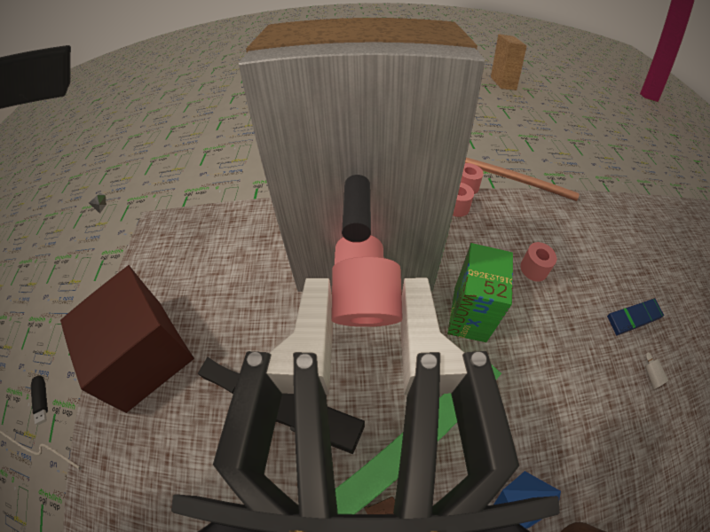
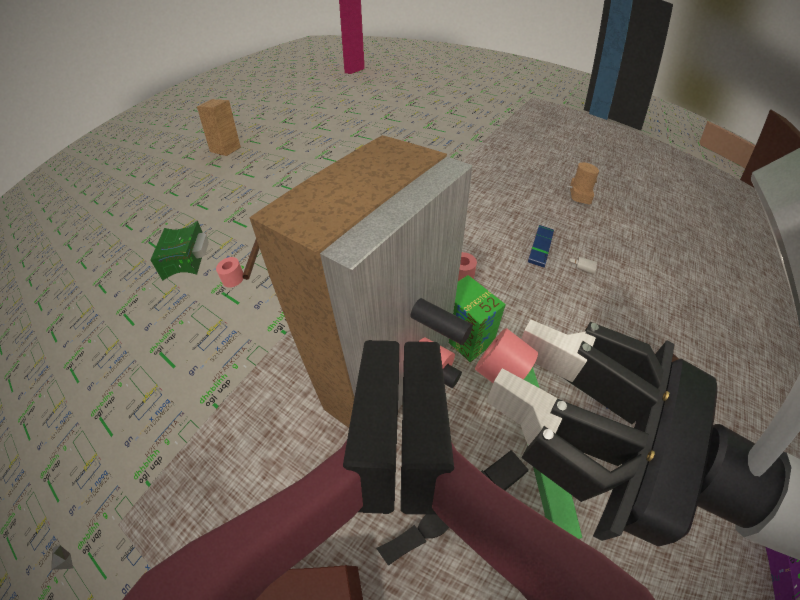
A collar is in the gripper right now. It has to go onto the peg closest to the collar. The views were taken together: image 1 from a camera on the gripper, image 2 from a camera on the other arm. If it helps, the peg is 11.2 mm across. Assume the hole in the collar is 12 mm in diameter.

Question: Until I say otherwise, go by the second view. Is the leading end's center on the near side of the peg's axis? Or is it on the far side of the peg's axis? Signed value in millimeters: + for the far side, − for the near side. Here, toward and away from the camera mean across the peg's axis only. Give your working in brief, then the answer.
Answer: The second view: leading end at [490, 348], peg at [467, 334]
The first view: leading end at [366, 268], peg at [356, 233]
Let g be the gap along the axis, d the offset away from the second view's camera, and s the offset downward in the second view
s ≈ 0.6 mm
In the second view it looks 13.4 mm out along the axis: 0.98 g + 0.2 d = 13.4
In the first view it looks 4.0 mm across the axis (right is positive): 0.61 d - 0.8 s = 4.0
Solving: g = 12.2 mm, d = 7.3 mm
Final answer: +7.3
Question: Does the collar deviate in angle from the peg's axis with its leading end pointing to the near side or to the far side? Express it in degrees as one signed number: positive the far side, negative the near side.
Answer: -14
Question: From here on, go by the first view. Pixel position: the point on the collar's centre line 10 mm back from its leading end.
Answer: [366, 294]
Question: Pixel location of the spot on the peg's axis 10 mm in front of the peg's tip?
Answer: [356, 253]
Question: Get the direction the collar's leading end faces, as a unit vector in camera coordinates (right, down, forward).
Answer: [0.00, -0.94, 0.34]
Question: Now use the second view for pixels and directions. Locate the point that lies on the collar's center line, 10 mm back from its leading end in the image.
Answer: [506, 360]
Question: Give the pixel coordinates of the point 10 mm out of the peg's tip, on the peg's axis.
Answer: [485, 344]
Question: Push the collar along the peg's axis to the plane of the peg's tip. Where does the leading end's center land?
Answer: [469, 337]
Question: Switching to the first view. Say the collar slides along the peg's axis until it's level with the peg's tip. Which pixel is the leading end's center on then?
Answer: [366, 244]
